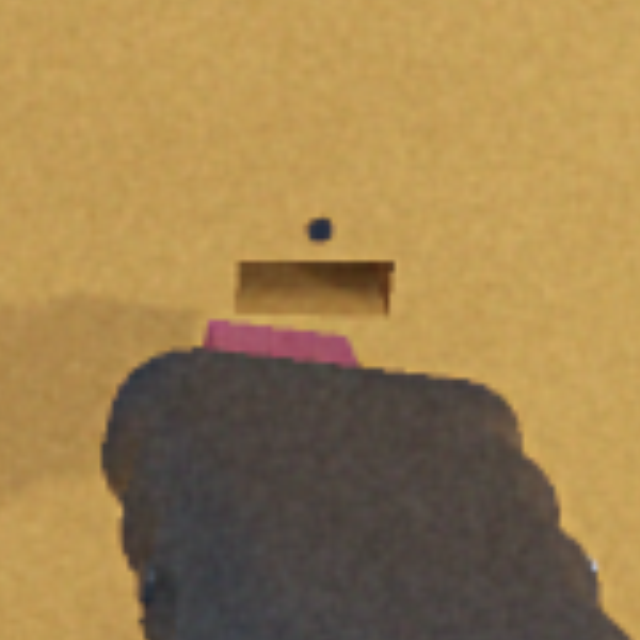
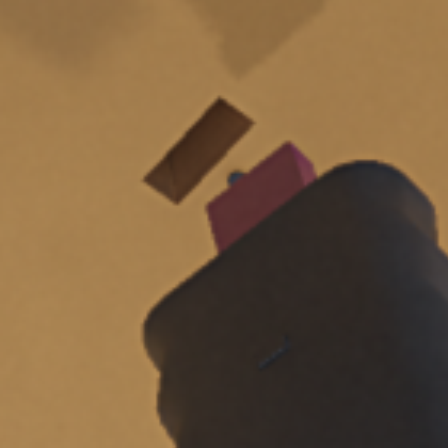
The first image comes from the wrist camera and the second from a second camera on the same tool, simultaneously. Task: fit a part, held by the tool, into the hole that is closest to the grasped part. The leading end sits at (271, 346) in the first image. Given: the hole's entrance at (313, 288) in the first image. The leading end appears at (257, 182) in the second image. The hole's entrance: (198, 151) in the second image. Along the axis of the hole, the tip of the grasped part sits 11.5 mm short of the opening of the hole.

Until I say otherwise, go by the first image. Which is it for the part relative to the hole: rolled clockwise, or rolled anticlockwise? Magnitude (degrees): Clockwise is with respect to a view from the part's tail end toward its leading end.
8 degrees clockwise
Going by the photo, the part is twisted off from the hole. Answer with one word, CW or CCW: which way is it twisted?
CW
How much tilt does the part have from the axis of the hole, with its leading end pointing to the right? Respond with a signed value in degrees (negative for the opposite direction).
-4
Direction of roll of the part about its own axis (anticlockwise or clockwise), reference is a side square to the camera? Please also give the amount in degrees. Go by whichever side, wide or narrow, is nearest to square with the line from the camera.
31 degrees clockwise
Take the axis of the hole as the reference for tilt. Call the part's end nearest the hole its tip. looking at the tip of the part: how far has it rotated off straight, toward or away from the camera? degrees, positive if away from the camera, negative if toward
+4°
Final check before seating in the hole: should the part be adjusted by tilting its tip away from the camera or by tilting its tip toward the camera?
It should be adjusted by tilting its tip 4° toward the camera.
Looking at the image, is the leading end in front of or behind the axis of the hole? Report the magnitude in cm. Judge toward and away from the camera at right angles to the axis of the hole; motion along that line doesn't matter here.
0.31 cm in front
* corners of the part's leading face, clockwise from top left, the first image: (210, 319), (342, 335), (332, 374), (201, 358)
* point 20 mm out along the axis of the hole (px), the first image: (351, 430)
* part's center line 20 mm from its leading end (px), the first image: (322, 478)
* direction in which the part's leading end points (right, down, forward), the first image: [-0.06, -0.45, 0.89]
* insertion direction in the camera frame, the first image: [-0.02, -0.52, 0.85]
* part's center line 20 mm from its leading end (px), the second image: (294, 305)
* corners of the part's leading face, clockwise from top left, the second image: (207, 203), (287, 140), (308, 160), (228, 223)
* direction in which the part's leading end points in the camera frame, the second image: [-0.06, -0.59, 0.80]
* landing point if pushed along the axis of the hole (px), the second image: (243, 127)
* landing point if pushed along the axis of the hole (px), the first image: (253, 268)
